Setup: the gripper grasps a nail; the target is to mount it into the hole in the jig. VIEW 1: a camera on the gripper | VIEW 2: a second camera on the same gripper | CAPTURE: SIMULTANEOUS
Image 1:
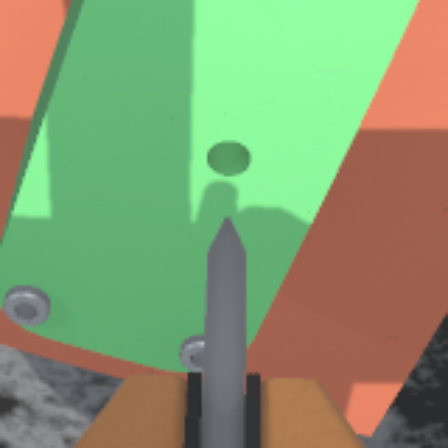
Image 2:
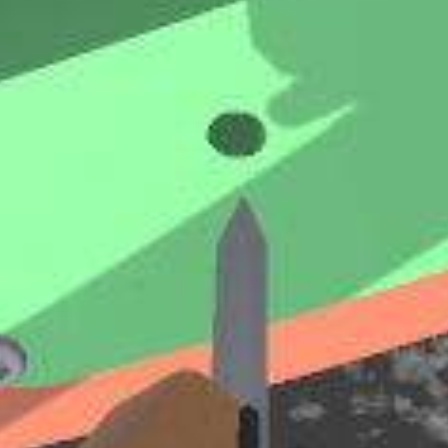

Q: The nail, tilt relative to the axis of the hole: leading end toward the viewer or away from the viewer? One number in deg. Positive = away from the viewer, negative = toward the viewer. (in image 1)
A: 0
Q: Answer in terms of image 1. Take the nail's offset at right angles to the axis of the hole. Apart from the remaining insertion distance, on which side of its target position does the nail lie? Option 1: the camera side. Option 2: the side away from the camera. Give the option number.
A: 2
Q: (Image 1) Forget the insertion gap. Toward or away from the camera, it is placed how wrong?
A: Too far away from the camera
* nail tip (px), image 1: [227, 218]
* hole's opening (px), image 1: [228, 158]
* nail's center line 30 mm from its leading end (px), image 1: [223, 414]
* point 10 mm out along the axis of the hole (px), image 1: [227, 211]
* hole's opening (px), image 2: [237, 134]
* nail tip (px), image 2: [243, 200]
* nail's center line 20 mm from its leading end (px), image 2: [239, 368]
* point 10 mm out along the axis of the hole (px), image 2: [234, 206]
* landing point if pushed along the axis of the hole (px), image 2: [245, 128]
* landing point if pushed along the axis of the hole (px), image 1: [229, 165]
